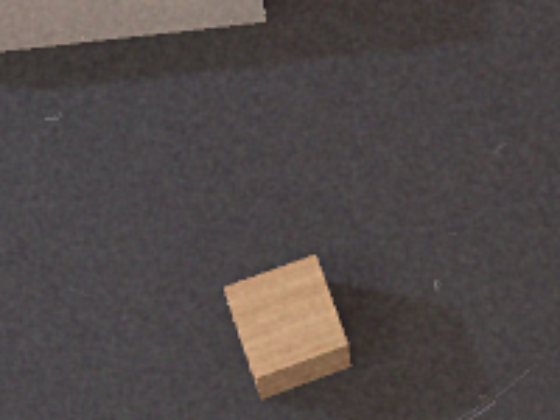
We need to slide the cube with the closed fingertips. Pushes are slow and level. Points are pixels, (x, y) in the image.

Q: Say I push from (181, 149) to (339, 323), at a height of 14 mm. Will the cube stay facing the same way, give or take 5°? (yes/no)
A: no
